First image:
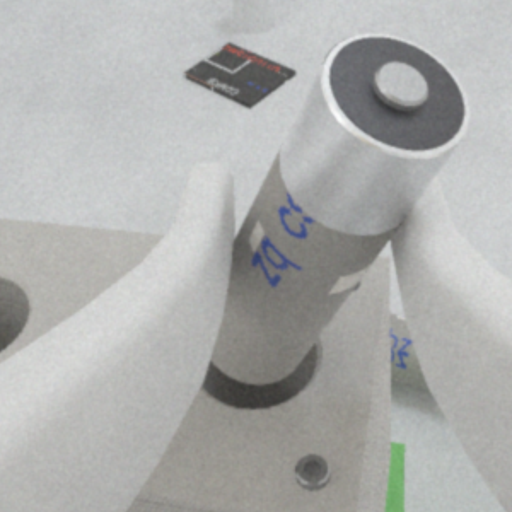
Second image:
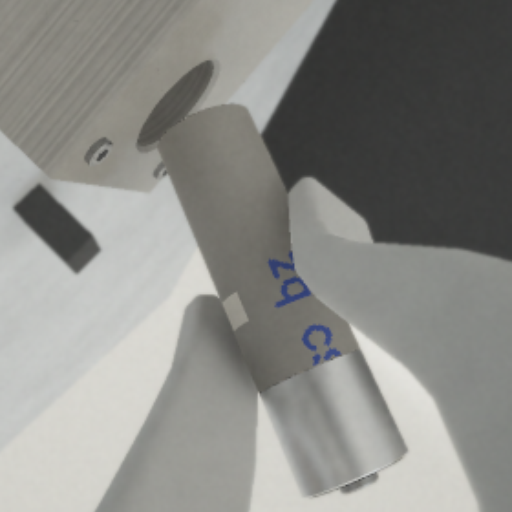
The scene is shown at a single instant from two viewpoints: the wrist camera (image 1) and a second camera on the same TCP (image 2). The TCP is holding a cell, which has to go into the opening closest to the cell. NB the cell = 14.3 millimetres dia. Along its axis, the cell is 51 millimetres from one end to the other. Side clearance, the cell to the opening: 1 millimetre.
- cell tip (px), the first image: [251, 331]
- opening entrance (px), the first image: [254, 352]
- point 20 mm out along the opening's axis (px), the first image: [241, 242]
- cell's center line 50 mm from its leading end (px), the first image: [397, 90]
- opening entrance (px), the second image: [179, 106]
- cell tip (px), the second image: [202, 128]
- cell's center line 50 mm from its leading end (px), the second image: [356, 476]
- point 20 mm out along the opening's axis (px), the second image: [281, 196]
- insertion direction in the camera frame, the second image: [-0.73, -0.64, 0.24]
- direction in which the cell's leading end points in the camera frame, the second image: [-0.38, -0.86, 0.35]
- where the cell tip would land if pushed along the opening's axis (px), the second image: [177, 106]
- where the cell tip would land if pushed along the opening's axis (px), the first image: [254, 356]
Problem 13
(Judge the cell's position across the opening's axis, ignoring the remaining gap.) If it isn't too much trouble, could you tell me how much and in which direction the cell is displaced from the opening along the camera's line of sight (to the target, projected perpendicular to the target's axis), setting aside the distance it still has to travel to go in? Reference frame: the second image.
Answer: 1 mm toward the camera
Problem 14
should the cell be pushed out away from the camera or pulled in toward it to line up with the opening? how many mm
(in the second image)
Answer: pushed out away from the camera, 1 mm
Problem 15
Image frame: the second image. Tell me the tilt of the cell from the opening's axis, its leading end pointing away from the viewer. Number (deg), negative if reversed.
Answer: 9
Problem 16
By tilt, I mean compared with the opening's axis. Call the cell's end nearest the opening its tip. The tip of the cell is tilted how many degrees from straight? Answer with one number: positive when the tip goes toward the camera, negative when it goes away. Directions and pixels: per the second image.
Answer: -9°
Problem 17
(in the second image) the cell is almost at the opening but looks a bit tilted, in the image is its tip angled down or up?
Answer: its tip is angled up.
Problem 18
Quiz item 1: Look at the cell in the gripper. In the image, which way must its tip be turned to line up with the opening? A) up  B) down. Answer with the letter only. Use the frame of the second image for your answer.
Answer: B
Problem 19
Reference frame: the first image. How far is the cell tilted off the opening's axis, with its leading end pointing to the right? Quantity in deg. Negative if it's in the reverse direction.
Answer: -18
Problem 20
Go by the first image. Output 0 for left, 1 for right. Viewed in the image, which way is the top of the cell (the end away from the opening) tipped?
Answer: 1
